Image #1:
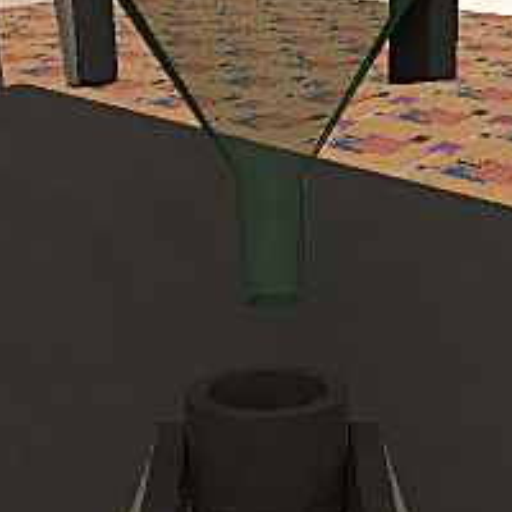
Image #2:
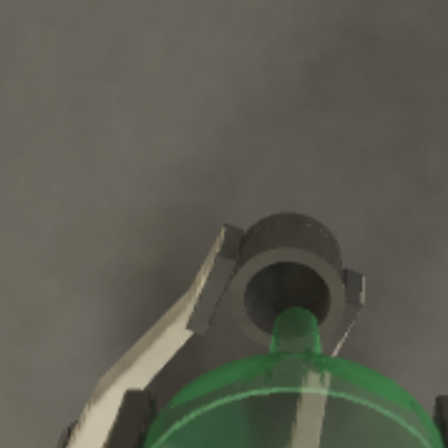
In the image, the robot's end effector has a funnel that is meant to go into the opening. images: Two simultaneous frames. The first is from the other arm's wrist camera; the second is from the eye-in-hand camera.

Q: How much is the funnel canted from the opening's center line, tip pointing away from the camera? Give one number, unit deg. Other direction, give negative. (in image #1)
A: 0
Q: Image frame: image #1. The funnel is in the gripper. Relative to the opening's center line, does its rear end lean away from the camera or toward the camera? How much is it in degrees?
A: 0 deg
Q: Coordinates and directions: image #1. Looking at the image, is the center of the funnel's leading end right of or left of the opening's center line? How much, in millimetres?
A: Right, 1.6 mm
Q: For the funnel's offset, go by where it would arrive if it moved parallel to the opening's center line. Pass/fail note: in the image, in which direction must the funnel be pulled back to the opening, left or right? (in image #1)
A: Left
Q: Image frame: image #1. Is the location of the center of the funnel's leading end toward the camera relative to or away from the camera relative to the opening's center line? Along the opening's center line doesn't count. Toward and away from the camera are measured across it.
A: Away
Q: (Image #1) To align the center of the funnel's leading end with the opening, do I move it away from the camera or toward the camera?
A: Toward
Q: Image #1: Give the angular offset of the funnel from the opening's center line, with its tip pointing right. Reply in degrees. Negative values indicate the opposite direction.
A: 0
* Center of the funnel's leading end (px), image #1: (273, 301)
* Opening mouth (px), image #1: (266, 389)
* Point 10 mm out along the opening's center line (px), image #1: (265, 336)
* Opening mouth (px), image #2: (287, 300)
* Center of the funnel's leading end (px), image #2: (296, 325)
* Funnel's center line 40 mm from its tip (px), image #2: (294, 428)
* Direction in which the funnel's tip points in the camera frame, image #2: [0.02, -0.48, 0.88]
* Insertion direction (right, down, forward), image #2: [0.02, -0.48, 0.88]
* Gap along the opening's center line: 15.9 mm
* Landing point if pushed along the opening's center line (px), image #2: (296, 295)
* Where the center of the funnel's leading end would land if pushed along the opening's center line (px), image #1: (275, 384)
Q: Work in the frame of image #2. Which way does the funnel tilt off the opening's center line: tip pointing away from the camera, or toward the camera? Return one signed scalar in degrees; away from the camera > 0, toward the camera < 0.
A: 0
